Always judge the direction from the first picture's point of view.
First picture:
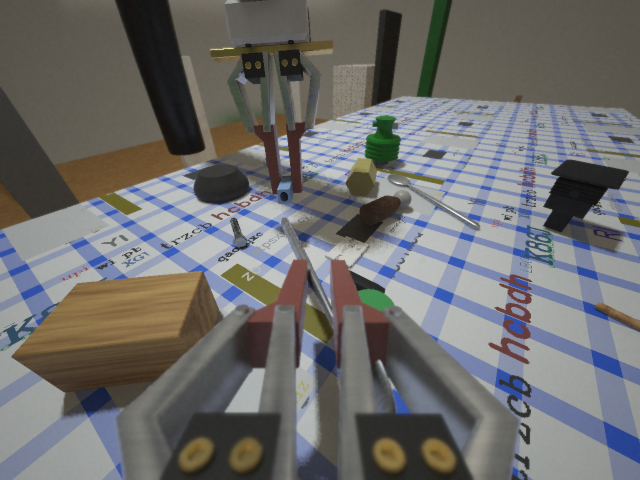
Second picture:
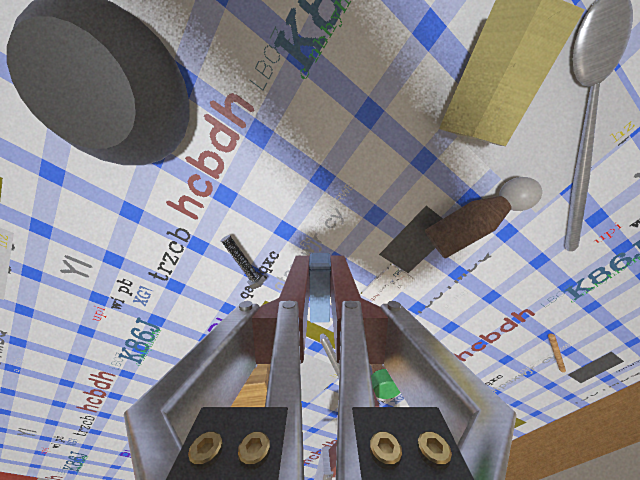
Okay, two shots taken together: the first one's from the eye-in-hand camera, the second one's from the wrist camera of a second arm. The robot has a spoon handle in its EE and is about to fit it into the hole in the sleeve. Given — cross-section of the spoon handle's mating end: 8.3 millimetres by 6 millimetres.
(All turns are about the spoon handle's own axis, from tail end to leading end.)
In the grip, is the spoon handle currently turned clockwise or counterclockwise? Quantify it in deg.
clockwise, 18°
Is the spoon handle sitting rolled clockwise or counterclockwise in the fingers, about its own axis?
clockwise
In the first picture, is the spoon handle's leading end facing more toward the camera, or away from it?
away
